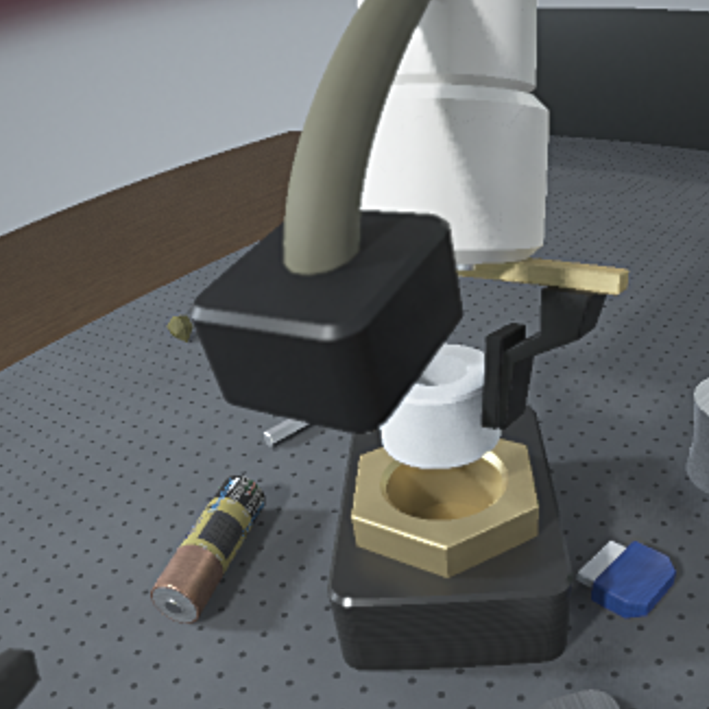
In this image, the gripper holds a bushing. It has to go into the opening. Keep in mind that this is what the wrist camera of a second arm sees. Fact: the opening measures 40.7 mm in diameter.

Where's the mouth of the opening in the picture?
(443, 479)

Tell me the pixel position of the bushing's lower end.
(441, 433)

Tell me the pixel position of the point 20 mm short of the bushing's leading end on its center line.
(437, 381)

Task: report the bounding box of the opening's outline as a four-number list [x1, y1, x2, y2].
[385, 446, 502, 516]

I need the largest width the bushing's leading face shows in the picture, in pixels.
118 px

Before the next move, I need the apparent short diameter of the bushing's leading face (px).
64 px

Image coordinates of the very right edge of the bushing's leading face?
(499, 429)

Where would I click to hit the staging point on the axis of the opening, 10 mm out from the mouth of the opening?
(442, 455)

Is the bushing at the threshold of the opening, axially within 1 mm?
No

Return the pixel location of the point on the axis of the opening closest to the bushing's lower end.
(440, 433)

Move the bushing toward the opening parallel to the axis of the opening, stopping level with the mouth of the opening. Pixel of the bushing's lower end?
(444, 479)

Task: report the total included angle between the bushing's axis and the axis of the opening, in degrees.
0.2 degrees
